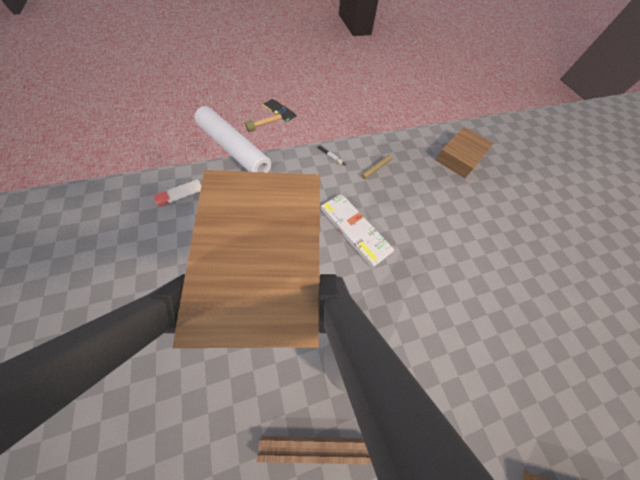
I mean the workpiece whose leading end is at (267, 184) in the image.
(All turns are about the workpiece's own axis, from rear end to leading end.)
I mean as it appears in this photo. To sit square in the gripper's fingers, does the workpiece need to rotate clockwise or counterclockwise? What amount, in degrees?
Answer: 4 degrees counterclockwise

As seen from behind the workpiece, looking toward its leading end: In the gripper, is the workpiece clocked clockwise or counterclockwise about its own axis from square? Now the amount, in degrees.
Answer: 4 degrees clockwise

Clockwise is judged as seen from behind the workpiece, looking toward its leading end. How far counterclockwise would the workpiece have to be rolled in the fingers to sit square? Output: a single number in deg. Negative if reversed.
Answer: 4
